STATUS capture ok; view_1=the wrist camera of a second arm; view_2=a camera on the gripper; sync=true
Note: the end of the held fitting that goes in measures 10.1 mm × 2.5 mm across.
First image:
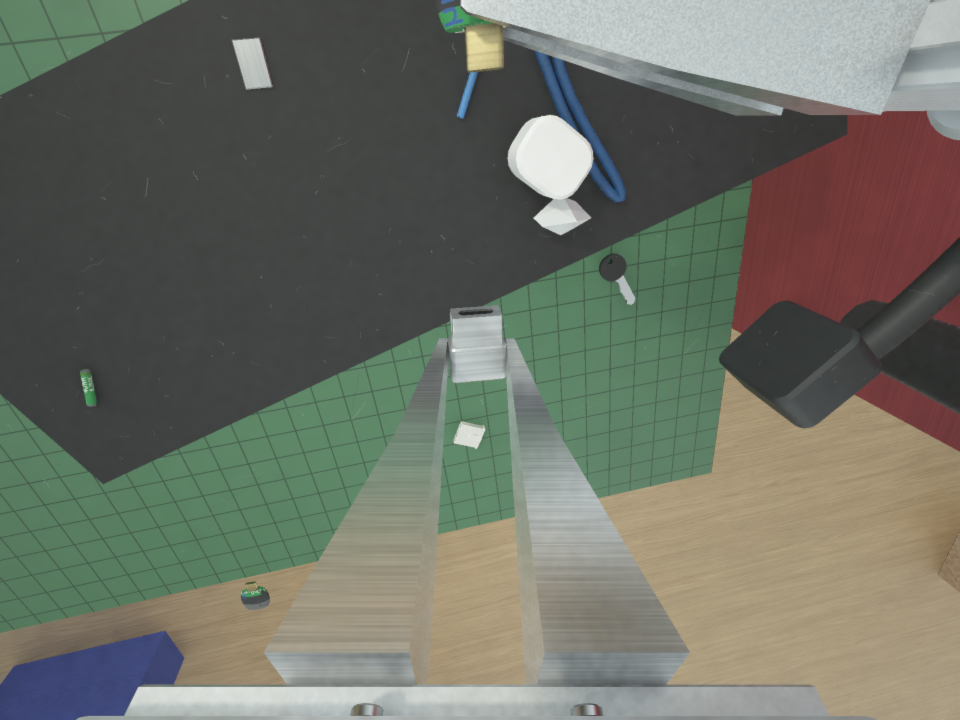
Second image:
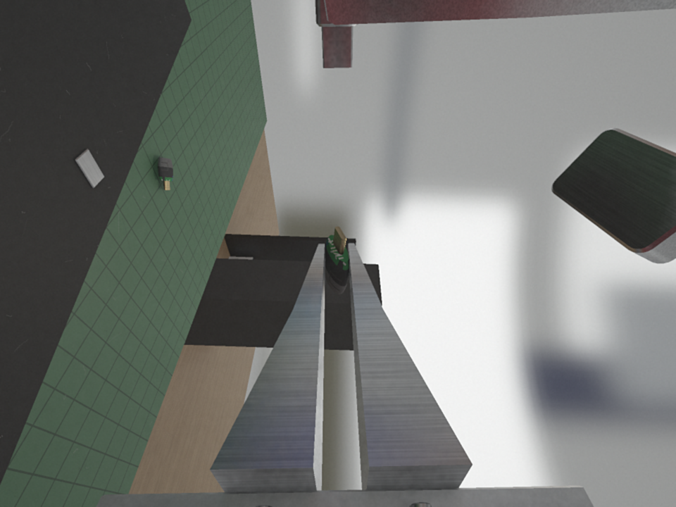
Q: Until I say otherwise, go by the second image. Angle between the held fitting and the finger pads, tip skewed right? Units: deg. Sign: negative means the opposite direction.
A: +7
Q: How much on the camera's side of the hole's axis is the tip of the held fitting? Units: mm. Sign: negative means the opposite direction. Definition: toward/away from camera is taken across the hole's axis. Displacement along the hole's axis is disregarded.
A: +4.0
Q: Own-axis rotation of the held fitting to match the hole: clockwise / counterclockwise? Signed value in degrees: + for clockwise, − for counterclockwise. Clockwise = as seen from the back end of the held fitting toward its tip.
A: -20
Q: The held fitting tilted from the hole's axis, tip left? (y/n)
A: No
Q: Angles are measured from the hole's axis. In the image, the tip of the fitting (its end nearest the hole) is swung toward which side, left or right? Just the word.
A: right
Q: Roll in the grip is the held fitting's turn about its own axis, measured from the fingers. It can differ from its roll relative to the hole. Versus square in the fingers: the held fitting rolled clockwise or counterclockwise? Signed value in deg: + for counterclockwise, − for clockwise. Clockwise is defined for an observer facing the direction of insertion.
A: -21
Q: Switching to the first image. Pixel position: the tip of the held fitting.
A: (485, 69)
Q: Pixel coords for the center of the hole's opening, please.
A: (475, 312)
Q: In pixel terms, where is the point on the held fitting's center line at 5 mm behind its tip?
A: (484, 47)
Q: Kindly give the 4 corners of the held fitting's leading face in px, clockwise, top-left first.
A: (466, 70), (501, 66), (503, 68), (468, 72)
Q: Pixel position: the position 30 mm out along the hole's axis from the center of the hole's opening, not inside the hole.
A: (473, 220)
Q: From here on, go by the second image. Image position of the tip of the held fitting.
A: (340, 232)
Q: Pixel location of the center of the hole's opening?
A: (337, 62)
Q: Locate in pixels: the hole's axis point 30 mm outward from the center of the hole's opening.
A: (338, 149)
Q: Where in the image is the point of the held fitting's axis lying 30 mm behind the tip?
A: (333, 276)
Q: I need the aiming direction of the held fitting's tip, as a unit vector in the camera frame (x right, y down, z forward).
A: [0.11, -0.73, -0.67]
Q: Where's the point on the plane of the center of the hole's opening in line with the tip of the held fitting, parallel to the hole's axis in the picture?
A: (338, 64)
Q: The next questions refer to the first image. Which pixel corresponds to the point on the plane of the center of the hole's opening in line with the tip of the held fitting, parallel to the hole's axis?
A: (487, 311)
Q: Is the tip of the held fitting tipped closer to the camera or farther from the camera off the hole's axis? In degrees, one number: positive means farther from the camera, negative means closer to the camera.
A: -7
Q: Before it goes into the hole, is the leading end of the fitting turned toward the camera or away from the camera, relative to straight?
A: toward
